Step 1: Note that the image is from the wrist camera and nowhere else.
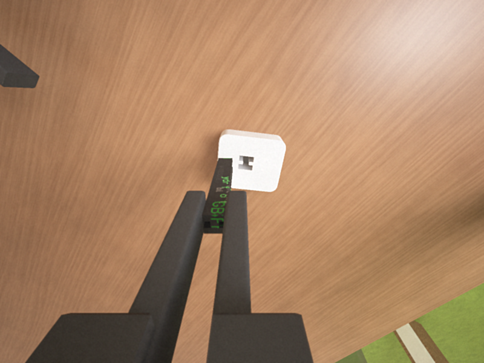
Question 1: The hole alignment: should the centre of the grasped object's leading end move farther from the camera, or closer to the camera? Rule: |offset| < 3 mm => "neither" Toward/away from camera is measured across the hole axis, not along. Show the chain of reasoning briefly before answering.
Tip at (225, 164), hole at (245, 163)
Gap along the axis ≈ 7.9 mm
Pushed straight in, it lands at (226, 160)
Its miss has a component of 0.8 px closer to the camera
Scale that way ≈ 1.05 px/mm
Offset = 0.8 / 1.05 = 0.8 mm
Final answer: neither
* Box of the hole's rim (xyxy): [237, 155, 254, 170]
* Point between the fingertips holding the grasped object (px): (217, 205)
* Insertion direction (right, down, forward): [0.00, -0.46, 0.89]
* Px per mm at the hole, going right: 1.1
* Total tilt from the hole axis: 0 deg
